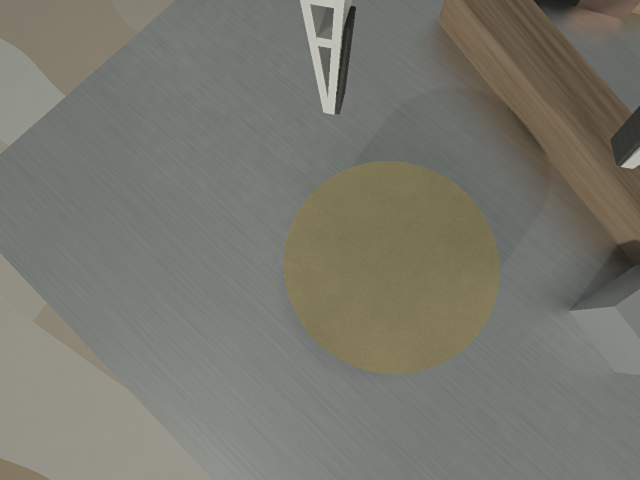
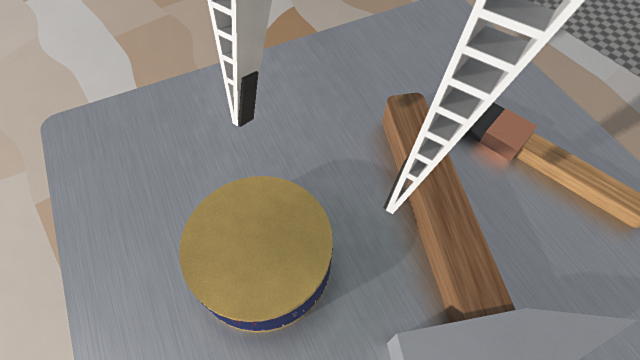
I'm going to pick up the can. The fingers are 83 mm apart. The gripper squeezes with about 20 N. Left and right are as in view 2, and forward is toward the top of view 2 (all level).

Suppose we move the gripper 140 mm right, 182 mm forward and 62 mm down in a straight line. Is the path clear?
Yes
